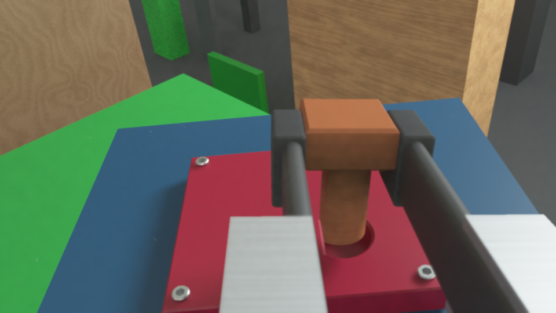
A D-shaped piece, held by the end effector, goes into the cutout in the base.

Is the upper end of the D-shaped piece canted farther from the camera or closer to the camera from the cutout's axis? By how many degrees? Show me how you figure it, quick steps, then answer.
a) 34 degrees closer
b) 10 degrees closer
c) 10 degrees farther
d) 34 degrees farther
If it were straight, the D-shaped piece would be seen about 45° from end-on
It's seen about 55° from end-on
Its upper end leans 55 - 45 = 10° farther from the camera, so its tip points closer to the camera
So: c
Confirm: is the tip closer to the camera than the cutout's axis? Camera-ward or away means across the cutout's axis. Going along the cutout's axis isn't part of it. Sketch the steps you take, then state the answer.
Tip at (337, 228), cutout at (341, 234)
Gap along the axis ≈ 8.2 mm
Pushed straight in, it lands at (337, 245)
Its miss has a component of 11.7 px closer to the camera
Scale that way ≈ 2.14 px/mm
Offset = 11.7 / 2.14 = 5.5 mm
So: Yes
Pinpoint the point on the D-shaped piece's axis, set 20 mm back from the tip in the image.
(341, 174)
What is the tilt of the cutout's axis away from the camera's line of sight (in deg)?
44
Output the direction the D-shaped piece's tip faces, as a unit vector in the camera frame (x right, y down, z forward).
[-0.01, 0.89, 0.45]
